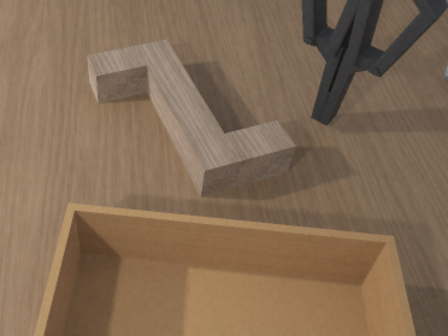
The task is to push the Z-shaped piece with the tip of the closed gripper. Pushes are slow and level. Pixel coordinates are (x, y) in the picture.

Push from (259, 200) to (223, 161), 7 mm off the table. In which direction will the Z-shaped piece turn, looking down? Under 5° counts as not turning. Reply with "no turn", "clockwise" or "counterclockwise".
no turn
